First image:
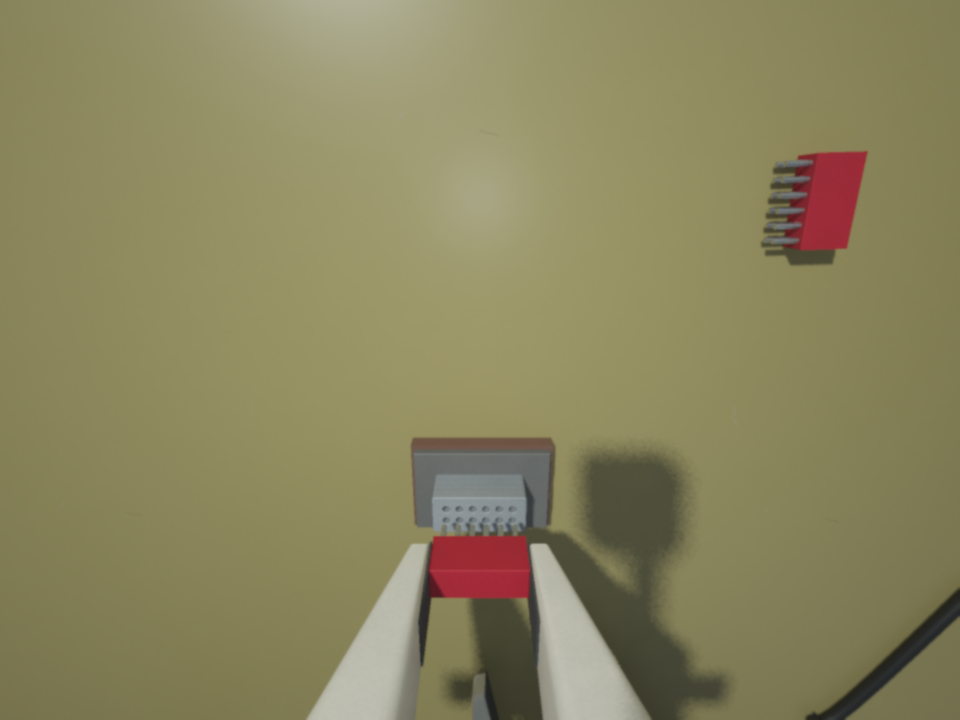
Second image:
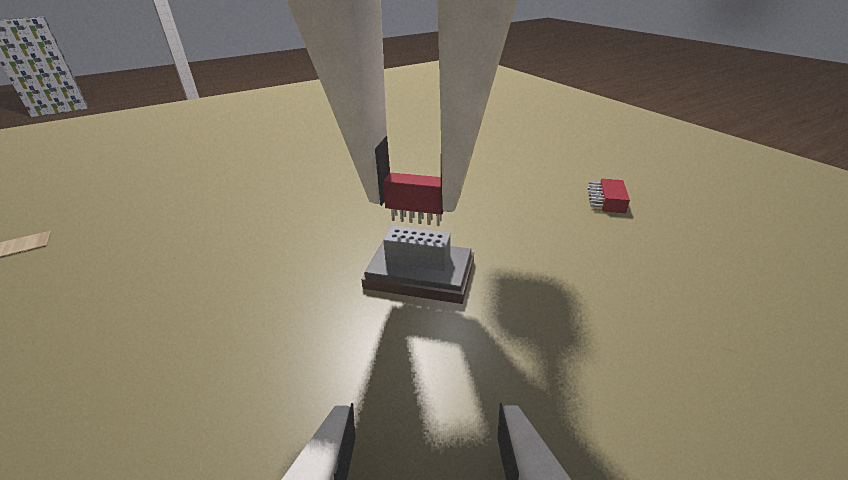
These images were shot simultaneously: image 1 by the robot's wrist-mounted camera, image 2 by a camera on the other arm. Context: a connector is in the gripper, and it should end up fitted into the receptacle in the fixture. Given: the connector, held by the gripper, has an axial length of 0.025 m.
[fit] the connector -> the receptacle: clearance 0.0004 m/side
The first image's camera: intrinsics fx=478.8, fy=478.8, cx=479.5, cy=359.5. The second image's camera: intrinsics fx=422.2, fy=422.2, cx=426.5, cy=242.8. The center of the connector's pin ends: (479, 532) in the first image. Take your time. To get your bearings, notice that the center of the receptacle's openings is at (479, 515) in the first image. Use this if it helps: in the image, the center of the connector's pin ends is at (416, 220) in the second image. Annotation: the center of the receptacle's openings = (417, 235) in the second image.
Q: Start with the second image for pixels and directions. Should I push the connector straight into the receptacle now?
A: Yes. It's lined up and straight, so push it straight in.
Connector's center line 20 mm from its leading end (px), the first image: (479, 573)
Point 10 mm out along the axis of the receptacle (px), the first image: (479, 532)
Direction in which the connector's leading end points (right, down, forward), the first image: [0.00, -0.32, 0.95]
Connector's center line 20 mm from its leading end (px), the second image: (415, 187)
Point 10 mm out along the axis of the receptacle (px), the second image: (416, 221)
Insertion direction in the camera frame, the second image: [0.02, 0.82, 0.58]
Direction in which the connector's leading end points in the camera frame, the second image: [0.02, 0.82, 0.58]
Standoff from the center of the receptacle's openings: 10.3 mm
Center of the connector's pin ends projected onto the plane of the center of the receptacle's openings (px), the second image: (417, 235)
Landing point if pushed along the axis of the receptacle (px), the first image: (479, 514)

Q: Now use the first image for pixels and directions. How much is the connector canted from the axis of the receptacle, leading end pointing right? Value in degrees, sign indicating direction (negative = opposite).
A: 0
